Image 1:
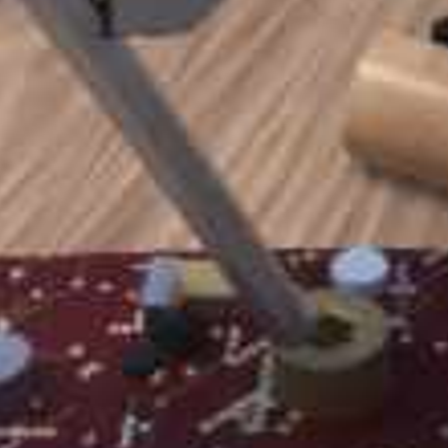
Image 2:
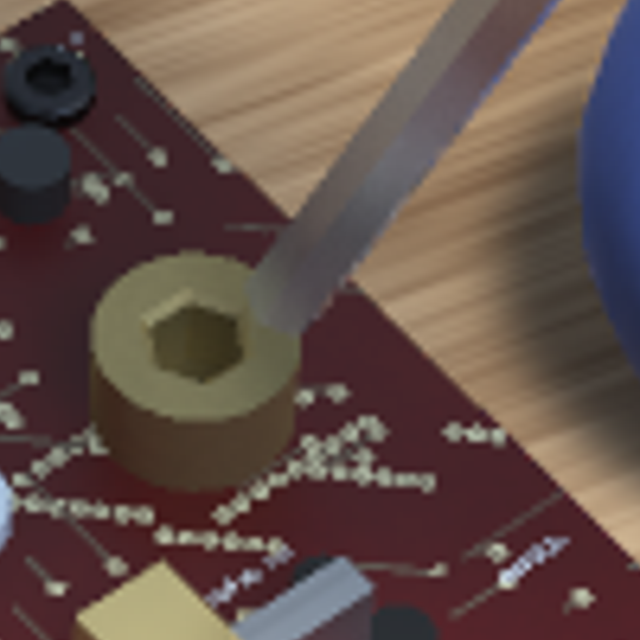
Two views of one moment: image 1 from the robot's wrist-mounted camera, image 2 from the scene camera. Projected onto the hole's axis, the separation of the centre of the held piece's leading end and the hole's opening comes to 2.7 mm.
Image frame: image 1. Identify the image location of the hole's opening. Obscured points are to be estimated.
(327, 327)
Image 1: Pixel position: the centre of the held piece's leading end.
(294, 333)
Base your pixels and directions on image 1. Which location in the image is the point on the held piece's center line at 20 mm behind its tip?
(201, 197)
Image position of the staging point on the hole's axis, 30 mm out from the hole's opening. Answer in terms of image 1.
(294, 57)
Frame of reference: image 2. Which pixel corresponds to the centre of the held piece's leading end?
(280, 302)
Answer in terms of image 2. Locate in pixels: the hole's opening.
(197, 336)
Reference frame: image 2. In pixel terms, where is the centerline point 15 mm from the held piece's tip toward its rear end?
(383, 165)
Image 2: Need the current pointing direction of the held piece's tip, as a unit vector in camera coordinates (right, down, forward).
[-0.45, 0.46, 0.76]
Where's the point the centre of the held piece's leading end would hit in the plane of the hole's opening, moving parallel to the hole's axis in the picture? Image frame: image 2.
(278, 331)
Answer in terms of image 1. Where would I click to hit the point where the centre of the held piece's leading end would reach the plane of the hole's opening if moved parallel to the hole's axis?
(297, 354)
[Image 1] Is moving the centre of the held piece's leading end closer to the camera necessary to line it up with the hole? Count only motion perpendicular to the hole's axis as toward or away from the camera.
No
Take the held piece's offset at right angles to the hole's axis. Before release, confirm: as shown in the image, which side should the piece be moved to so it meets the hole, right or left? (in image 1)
Right
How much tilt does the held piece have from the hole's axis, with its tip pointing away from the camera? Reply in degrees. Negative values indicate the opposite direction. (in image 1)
9.4
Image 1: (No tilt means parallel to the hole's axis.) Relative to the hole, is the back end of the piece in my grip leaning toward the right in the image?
No
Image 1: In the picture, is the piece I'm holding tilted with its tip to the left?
No
